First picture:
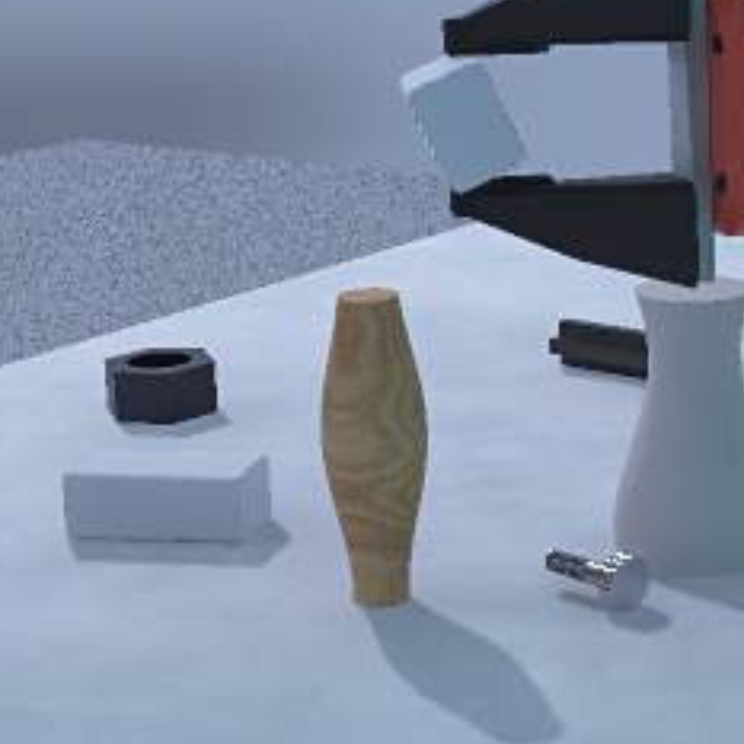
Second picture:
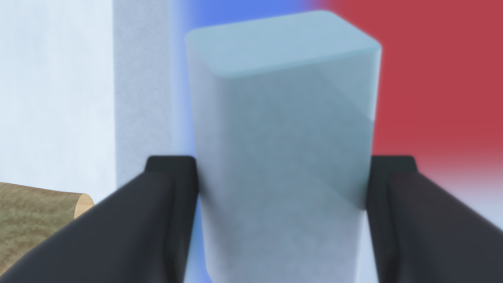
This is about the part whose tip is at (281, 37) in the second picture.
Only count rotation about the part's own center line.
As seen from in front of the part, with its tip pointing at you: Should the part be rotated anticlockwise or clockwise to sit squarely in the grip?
Clockwise
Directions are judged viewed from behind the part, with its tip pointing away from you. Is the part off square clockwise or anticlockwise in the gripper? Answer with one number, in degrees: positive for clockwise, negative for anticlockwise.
+24
